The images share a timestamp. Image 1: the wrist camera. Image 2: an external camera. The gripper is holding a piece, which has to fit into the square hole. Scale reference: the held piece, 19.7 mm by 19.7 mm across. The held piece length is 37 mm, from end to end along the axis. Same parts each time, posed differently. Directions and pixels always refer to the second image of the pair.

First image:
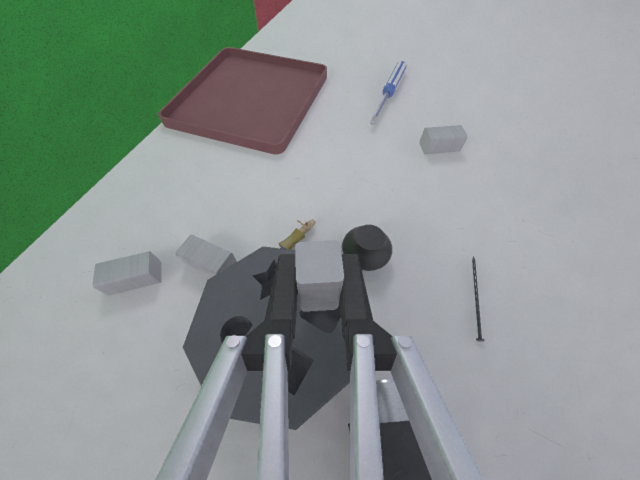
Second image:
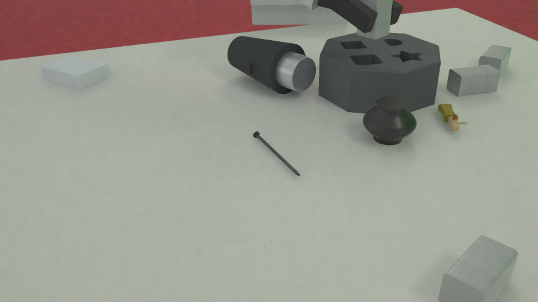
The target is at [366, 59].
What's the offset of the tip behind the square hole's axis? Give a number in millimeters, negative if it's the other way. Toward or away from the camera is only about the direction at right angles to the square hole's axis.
0.9
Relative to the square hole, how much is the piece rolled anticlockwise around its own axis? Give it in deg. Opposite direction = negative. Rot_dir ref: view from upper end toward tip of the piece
34
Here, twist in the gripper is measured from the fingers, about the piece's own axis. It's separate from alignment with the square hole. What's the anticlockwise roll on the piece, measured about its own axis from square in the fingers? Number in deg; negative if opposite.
4
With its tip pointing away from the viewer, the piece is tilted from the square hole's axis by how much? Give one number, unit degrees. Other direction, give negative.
0
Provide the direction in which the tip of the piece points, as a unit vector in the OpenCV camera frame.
[0.02, 0.86, 0.51]
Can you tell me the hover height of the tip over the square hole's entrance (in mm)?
21.3 mm

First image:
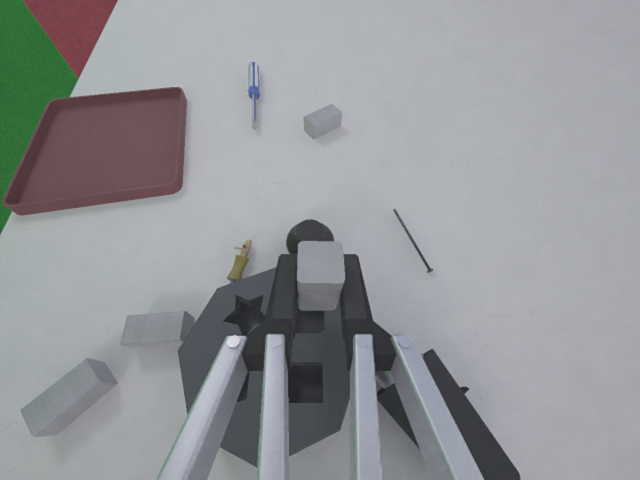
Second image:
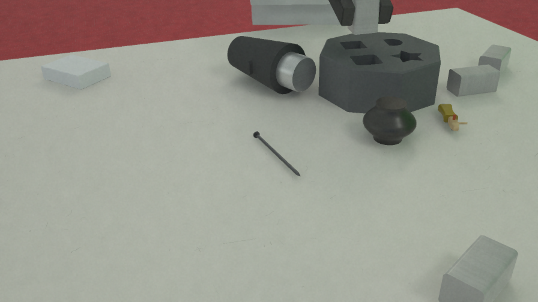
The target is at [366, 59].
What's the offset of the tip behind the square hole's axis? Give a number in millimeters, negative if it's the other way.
-5.7
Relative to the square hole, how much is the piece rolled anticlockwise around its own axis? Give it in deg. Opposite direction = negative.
1
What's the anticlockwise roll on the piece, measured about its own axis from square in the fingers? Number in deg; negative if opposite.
1
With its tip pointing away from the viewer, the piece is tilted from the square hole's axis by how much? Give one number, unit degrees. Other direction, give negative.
1
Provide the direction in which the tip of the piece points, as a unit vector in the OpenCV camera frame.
[0.05, 0.86, 0.51]
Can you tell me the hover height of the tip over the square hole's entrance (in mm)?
26.5 mm

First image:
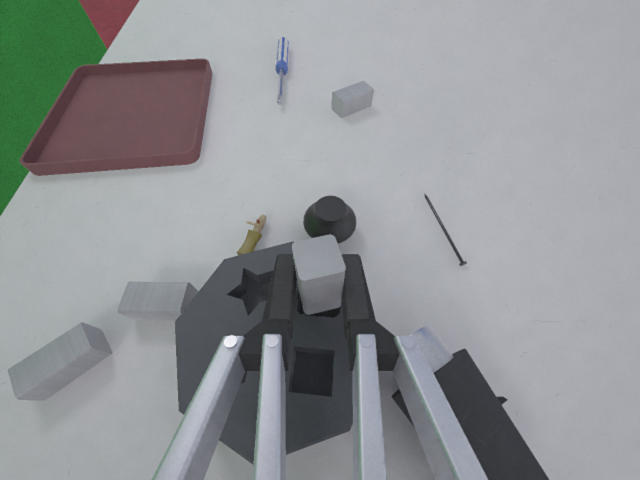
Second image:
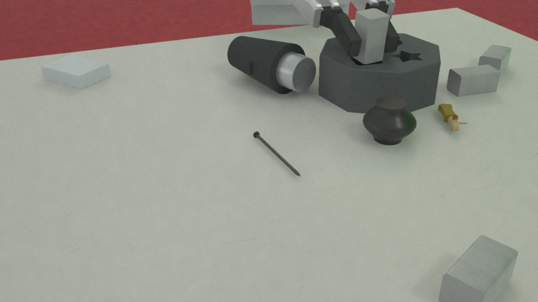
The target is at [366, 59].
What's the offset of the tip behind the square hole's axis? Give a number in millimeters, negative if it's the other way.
0.1
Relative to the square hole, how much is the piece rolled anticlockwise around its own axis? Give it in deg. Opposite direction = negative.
19
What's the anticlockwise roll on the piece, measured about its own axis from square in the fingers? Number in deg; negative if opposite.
14
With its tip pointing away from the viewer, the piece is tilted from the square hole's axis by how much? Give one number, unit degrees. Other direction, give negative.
4
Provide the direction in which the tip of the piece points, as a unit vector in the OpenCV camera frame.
[-0.02, 0.82, 0.57]
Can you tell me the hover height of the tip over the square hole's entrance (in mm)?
1.6 mm

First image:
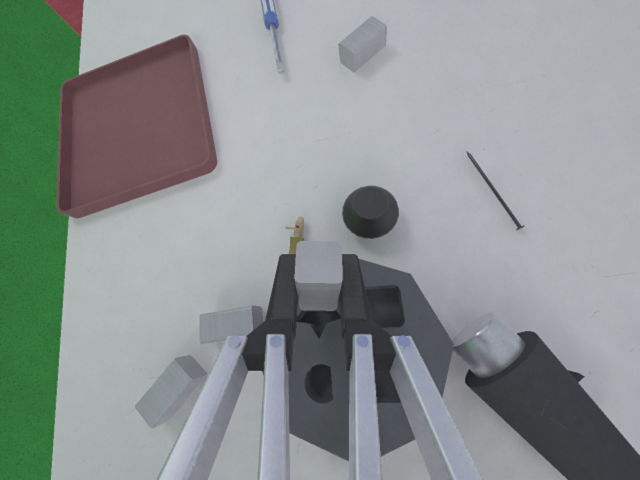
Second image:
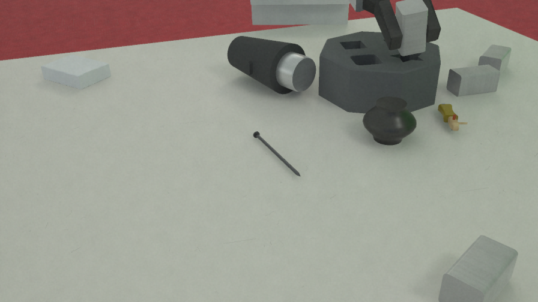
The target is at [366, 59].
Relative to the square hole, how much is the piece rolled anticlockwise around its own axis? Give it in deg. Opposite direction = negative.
-3
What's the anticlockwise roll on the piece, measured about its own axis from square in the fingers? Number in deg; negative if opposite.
-1
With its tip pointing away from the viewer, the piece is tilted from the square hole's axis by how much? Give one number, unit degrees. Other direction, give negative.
17
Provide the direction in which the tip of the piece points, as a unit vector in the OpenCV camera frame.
[0.16, 0.68, 0.71]
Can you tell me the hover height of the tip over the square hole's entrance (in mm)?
11.5 mm

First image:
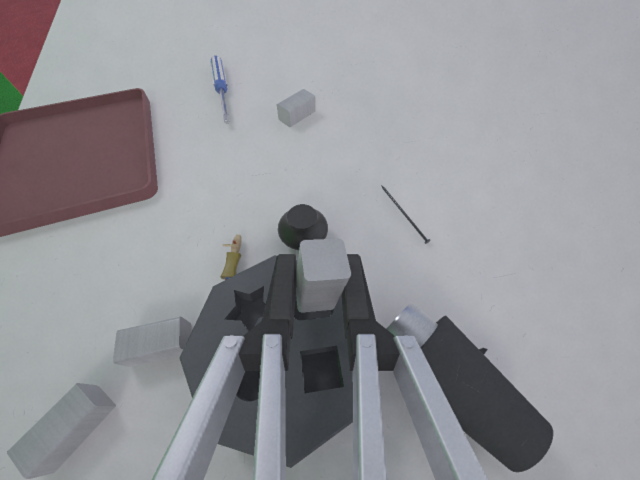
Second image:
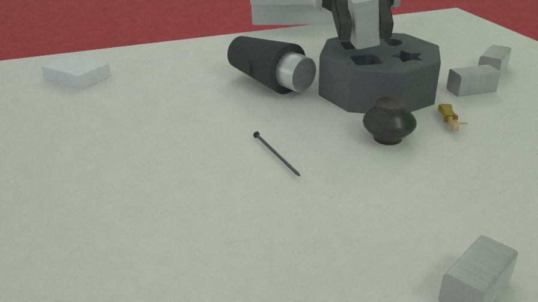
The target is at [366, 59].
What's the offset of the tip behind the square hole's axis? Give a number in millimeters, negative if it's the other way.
1.2
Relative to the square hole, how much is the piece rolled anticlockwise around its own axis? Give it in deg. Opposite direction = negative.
0
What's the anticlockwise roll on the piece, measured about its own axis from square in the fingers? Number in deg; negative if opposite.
8
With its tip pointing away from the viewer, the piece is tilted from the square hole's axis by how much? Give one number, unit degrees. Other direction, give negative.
4
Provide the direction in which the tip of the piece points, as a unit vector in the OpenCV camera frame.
[0.15, 0.83, 0.54]
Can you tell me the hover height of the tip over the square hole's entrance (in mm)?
13.6 mm

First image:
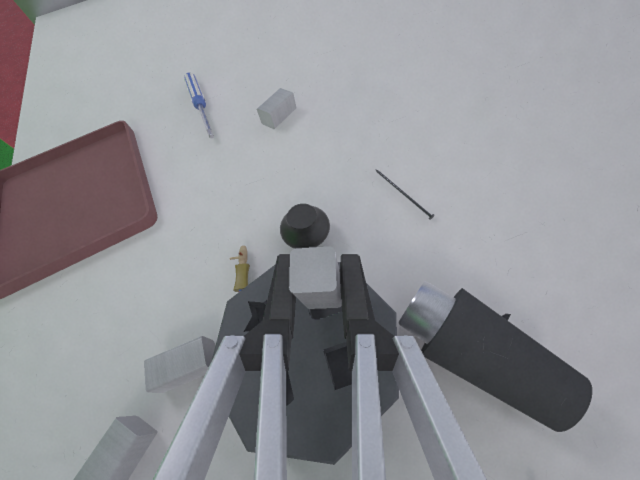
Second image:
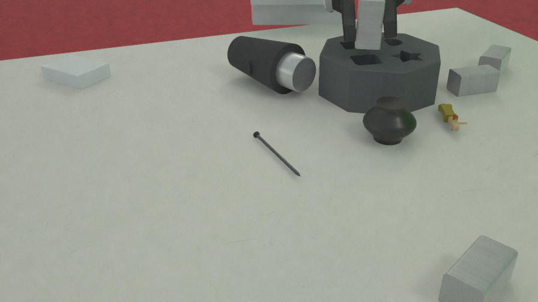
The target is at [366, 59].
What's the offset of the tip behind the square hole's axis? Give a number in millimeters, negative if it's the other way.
0.1
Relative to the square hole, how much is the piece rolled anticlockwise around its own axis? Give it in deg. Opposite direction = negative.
-17
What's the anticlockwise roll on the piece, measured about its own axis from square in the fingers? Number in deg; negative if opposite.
1
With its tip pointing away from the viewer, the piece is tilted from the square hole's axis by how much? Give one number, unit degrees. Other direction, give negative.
-6
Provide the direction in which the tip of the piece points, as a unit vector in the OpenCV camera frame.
[-0.02, 0.90, 0.43]
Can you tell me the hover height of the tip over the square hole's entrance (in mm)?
11.2 mm
